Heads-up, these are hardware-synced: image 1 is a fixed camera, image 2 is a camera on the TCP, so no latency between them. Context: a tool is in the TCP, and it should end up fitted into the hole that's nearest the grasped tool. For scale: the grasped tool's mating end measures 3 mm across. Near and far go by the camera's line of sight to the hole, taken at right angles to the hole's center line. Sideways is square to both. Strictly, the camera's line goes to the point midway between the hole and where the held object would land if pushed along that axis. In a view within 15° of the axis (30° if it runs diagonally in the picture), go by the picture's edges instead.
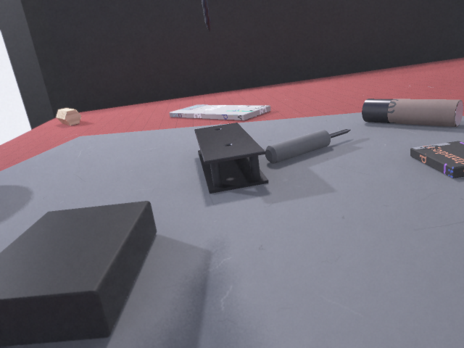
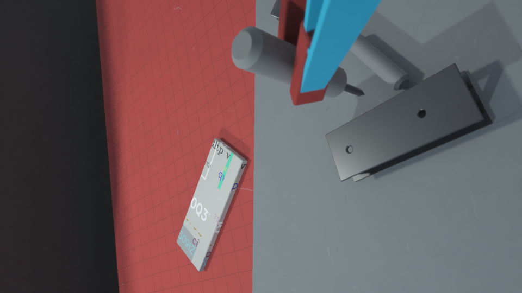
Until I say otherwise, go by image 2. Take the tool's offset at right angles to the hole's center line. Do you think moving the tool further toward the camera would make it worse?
Yes

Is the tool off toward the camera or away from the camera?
toward the camera

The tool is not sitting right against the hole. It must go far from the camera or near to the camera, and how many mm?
Far from the camera, by 1.2 mm.

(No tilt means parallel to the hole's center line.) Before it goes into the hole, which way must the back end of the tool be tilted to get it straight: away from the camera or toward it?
The back end must be tilted 3° away from the camera.

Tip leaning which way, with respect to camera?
Away from the camera.

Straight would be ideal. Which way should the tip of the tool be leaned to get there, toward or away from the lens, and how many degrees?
Toward the lens, 3°

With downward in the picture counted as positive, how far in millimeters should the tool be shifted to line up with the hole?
-1.1 mm

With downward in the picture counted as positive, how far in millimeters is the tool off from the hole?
+1.1 mm
